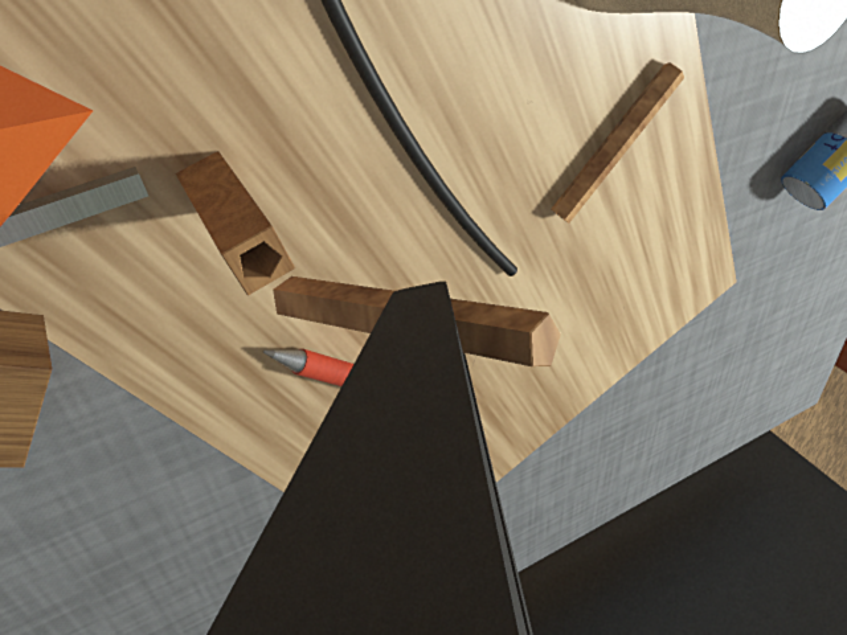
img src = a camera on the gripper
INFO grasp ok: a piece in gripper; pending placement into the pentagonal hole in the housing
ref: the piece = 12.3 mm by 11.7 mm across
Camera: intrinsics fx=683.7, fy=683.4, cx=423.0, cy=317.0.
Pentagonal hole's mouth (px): (259, 262)
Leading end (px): (288, 297)
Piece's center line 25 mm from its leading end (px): (343, 307)
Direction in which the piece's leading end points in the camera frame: [-0.74, -0.13, 0.66]
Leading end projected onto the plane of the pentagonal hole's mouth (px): (266, 263)
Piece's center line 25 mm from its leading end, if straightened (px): (319, 344)

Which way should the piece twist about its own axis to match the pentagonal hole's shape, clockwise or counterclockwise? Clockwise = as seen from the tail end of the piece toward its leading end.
Counterclockwise

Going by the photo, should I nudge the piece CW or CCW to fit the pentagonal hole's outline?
Nudge it 9° CCW.

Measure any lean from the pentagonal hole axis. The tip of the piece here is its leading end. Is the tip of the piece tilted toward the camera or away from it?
away

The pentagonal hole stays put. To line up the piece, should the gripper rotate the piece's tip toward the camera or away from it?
Rotate the tip 11° toward the camera.

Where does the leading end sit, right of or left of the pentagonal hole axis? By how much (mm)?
2 mm right

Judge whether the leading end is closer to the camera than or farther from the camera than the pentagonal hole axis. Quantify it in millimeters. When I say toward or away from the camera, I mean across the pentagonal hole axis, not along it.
2 mm farther

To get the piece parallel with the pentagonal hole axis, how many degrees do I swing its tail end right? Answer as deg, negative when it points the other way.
-26

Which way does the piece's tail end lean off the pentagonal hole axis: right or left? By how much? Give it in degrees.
26° right
